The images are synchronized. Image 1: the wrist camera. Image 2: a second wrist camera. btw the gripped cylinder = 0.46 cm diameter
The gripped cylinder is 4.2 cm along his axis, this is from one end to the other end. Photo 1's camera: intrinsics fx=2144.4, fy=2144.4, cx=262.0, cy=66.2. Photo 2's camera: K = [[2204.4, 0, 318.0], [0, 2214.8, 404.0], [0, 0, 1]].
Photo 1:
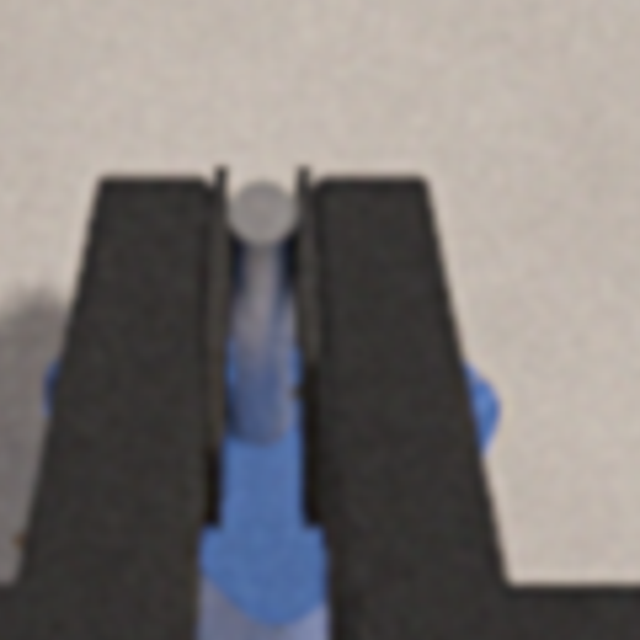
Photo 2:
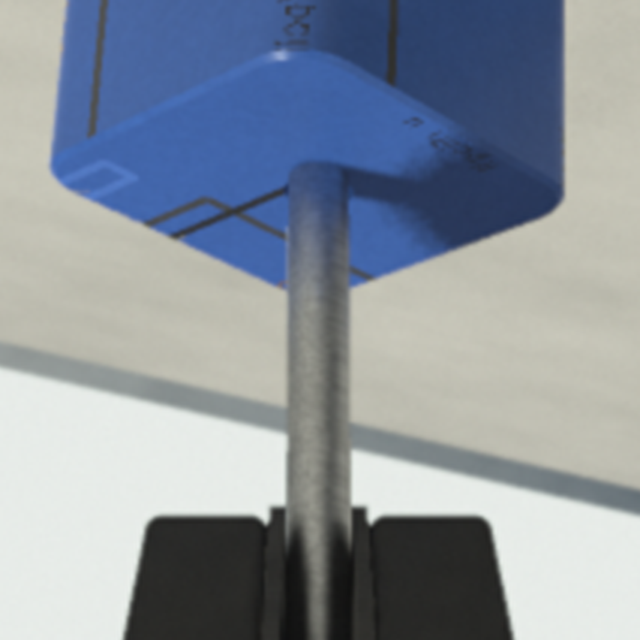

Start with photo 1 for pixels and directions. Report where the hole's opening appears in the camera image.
(262, 393)

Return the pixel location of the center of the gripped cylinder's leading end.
(262, 421)

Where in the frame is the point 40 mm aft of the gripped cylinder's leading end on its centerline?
(262, 224)

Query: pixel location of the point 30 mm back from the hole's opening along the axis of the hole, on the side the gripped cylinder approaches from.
(280, 231)

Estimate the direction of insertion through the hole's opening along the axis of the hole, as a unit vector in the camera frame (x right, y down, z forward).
[-0.04, 0.52, 0.85]

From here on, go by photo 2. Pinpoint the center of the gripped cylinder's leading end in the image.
(318, 178)

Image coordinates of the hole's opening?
(318, 191)

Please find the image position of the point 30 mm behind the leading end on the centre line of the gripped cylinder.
(318, 557)

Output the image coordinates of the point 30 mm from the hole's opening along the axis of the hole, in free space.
(299, 572)

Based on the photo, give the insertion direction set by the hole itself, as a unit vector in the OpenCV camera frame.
[0.04, -0.93, 0.37]

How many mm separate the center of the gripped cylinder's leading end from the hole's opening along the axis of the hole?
0 mm

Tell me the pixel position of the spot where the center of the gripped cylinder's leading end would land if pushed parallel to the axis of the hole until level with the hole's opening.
(318, 175)

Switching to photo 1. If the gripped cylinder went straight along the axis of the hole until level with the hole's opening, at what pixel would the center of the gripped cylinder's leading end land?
(262, 422)

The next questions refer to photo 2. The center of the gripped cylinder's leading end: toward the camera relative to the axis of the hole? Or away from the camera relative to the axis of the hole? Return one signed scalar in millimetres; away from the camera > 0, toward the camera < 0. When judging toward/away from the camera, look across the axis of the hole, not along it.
-3

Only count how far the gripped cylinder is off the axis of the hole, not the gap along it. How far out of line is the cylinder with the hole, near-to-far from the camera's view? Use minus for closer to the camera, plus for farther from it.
-3 mm

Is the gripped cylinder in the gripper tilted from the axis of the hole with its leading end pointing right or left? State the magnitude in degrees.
Left, 2°

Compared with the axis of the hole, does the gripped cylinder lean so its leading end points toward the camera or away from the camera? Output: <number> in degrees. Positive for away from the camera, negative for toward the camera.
3

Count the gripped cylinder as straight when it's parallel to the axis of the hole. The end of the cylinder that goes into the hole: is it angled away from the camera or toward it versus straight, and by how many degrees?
Away from the camera, 3°
